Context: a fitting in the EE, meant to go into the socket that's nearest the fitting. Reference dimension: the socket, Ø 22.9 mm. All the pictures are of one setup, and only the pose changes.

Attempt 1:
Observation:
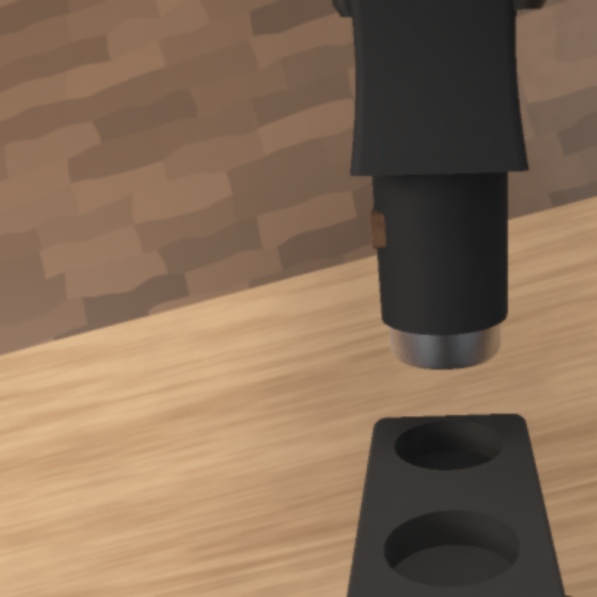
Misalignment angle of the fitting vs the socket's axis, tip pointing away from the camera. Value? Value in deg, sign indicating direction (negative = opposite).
0
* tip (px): (445, 350)
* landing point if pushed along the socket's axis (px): (449, 443)
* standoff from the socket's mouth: 21 mm

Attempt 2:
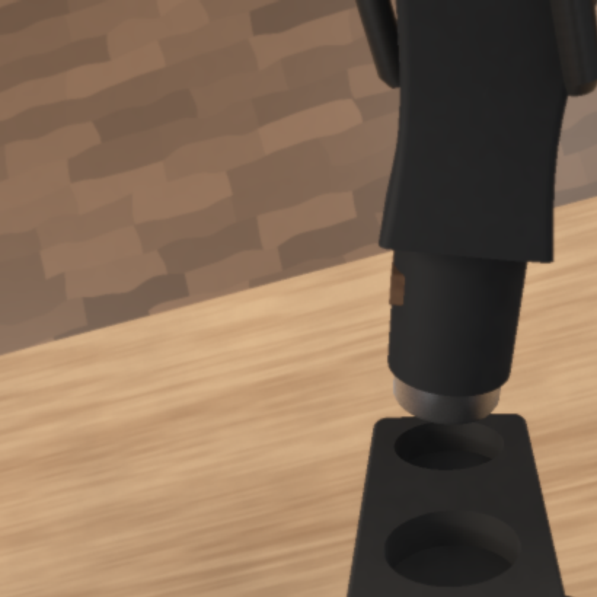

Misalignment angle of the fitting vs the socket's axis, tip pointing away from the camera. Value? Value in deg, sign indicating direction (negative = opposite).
7
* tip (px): (445, 397)
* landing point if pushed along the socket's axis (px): (447, 443)
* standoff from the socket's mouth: 11 mm

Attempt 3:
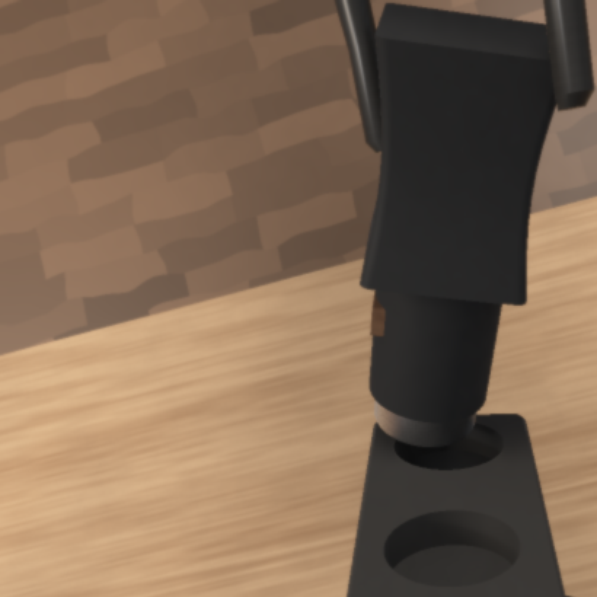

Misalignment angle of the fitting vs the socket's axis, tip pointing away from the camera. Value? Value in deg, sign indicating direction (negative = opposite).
10
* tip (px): (424, 418)
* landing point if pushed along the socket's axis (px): (425, 432)
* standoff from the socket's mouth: 3 mm

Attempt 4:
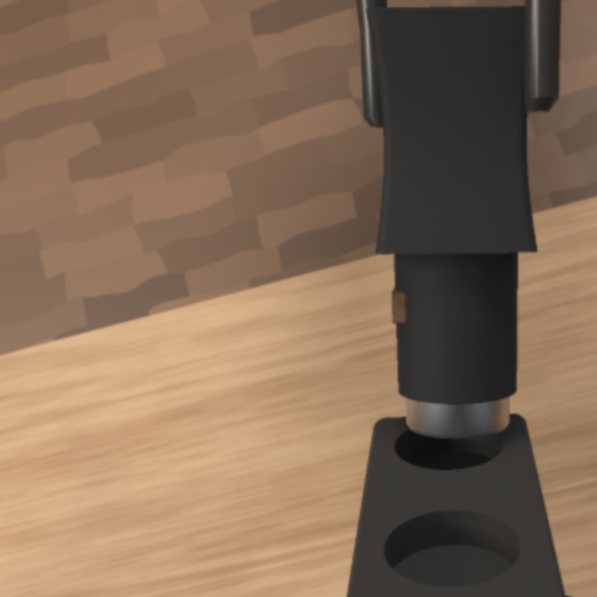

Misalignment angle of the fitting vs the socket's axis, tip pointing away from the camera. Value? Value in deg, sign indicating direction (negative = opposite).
-10
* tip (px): (458, 424)
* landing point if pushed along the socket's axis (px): (458, 439)
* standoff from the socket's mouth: 4 mm

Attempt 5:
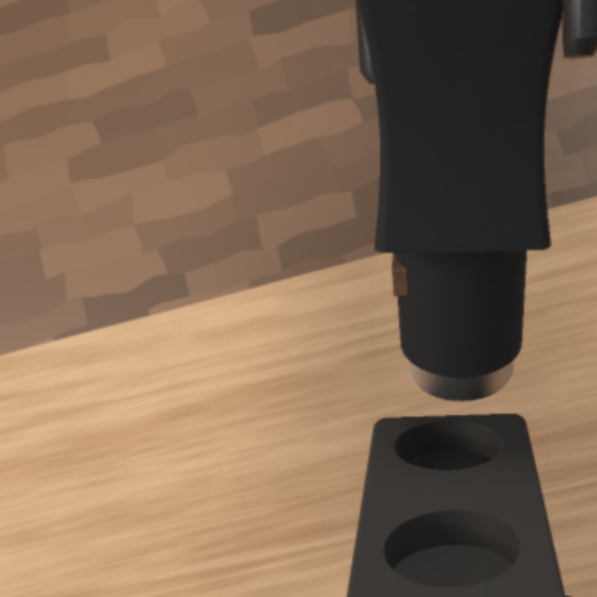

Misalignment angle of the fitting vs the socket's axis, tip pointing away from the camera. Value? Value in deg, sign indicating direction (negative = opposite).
16
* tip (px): (461, 370)
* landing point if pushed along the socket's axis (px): (463, 432)
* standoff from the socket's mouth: 14 mm

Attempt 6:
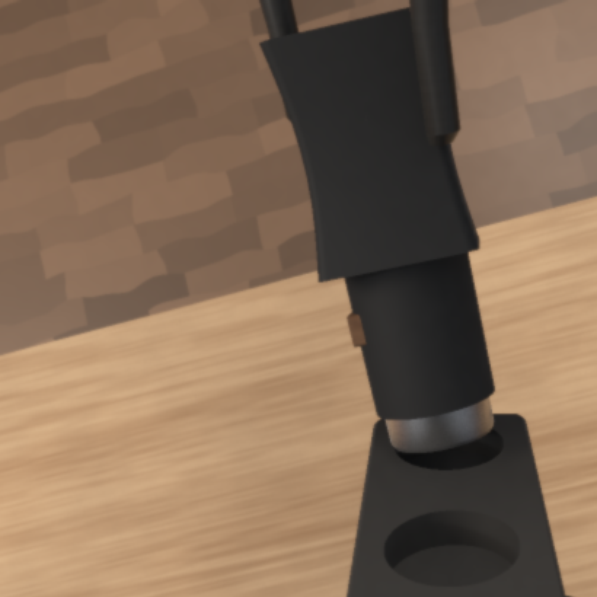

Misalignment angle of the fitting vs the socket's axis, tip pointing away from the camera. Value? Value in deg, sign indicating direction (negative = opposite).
-10
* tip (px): (443, 435)
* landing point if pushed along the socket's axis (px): (443, 447)
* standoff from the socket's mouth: 3 mm

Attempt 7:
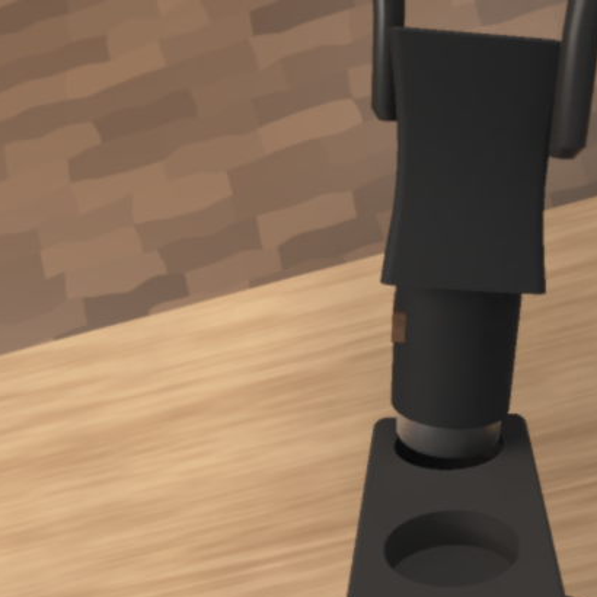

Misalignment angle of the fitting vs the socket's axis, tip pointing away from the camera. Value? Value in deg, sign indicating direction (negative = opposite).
1
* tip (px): (447, 434)
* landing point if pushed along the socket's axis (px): (447, 439)
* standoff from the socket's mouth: 1 mm

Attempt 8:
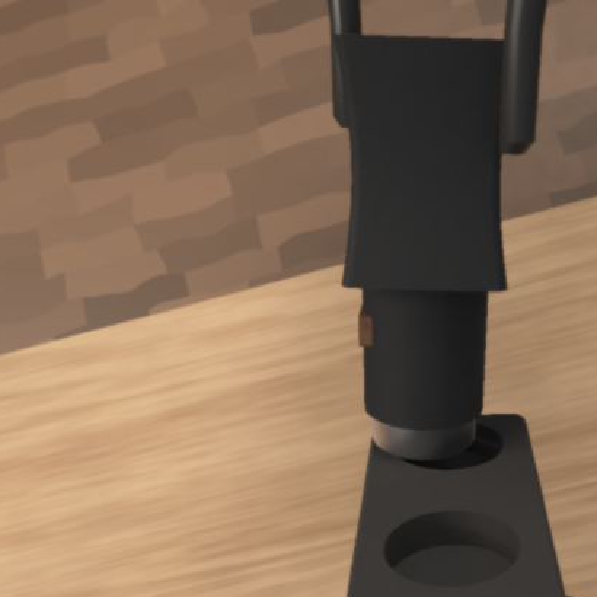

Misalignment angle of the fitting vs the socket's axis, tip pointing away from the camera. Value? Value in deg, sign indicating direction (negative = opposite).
0
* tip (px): (423, 437)
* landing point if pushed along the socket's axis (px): (423, 440)
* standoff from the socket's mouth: 1 mm
